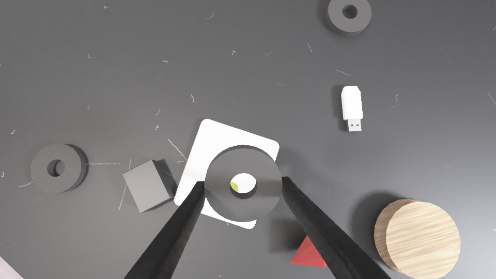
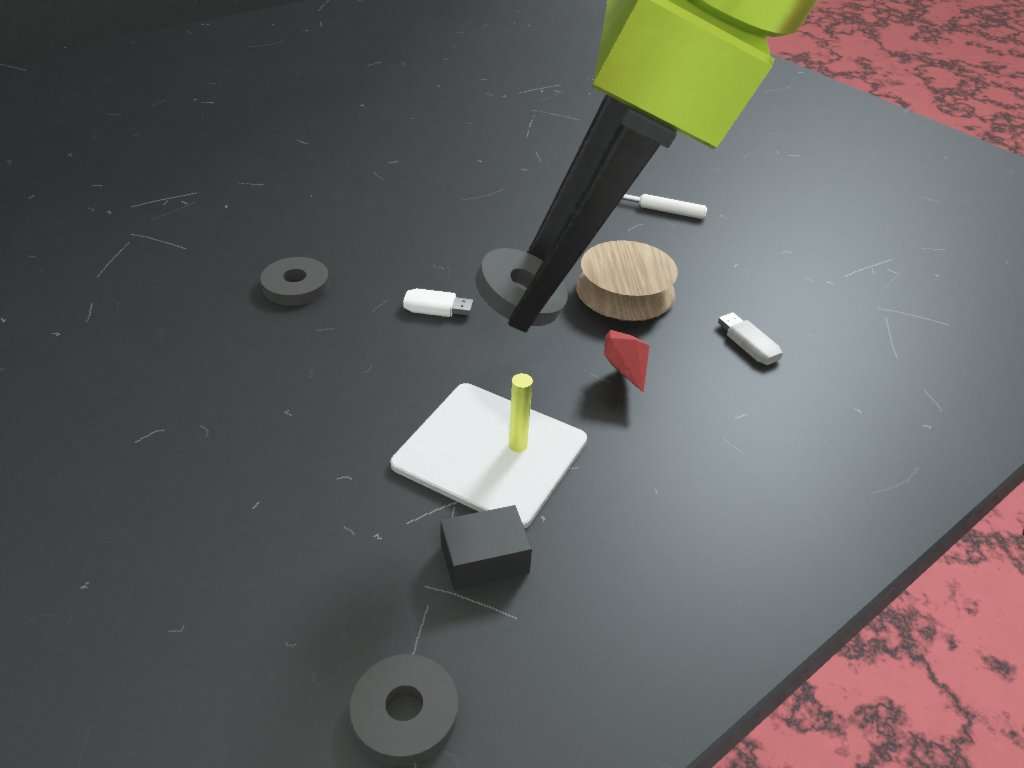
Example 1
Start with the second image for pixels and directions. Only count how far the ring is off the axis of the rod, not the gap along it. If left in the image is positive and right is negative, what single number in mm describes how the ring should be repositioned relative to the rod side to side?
-4.7 mm
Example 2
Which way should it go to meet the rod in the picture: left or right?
Right
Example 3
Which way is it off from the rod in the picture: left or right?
Left
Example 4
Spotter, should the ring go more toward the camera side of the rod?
Yes
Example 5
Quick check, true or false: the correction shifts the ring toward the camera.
True
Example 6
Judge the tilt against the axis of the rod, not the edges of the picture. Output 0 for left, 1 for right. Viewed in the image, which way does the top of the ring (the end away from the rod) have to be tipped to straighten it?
0
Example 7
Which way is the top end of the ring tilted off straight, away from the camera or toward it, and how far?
Toward the camera, 2 degrees
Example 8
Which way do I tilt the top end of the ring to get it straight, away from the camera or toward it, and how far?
Away from the camera, 2 degrees
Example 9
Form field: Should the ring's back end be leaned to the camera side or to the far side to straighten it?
The back end should be leaned 2° to the far side.
